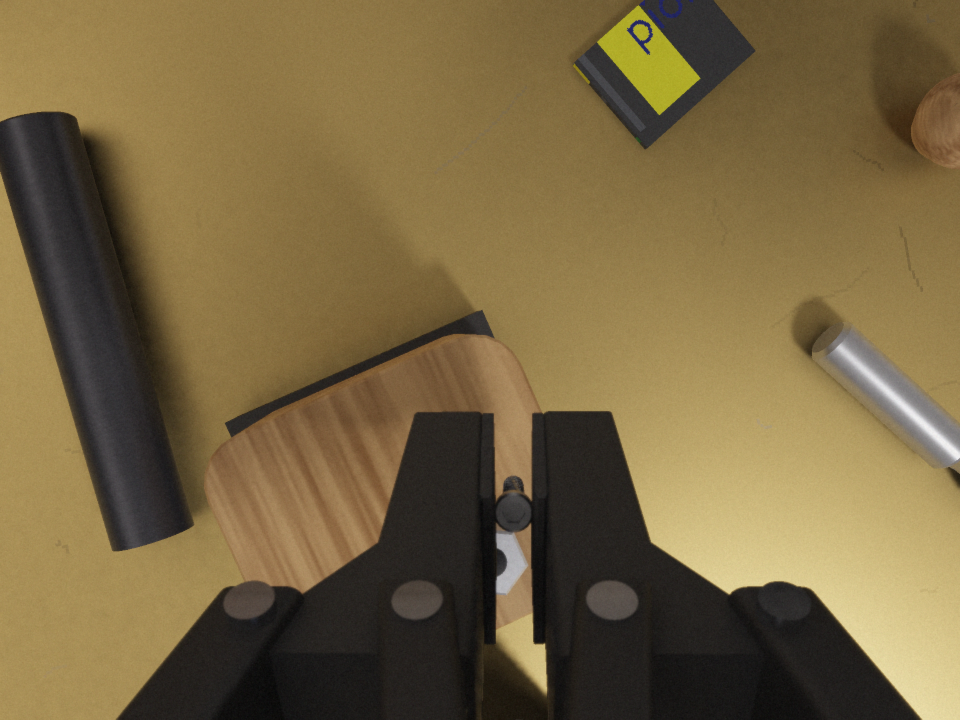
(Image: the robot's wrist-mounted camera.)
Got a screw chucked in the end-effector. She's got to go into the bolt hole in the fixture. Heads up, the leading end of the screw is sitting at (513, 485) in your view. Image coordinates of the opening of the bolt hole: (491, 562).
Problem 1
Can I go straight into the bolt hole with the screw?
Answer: Not yet. Tilt the screw's tail end 7° to the right, pivoting on its tip. Move the screw 3.0 mm to the left and 11.0 mm toward the bottom of the picture. Then push it straight in.
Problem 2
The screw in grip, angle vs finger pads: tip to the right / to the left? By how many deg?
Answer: 0°
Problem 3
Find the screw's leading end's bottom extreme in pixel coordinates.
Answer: (513, 495)
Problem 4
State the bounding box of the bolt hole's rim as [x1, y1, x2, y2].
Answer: [476, 547, 507, 577]
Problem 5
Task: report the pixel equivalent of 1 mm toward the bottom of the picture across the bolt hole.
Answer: 7.0
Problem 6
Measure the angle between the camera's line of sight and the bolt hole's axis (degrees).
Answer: 15°
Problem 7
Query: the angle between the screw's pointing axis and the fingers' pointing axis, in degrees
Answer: 34°
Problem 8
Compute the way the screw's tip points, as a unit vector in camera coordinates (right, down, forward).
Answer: [0.03, 0.00, 1.00]
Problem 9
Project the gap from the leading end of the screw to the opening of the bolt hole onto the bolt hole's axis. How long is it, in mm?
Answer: Unclear when looking along the axis: about 0 to 11 mm. A side view would settle it.
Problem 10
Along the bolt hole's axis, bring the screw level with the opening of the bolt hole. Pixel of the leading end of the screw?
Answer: (513, 485)
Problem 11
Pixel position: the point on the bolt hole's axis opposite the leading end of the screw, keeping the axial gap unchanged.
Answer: (492, 563)
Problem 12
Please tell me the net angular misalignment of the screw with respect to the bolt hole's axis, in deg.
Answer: 7°
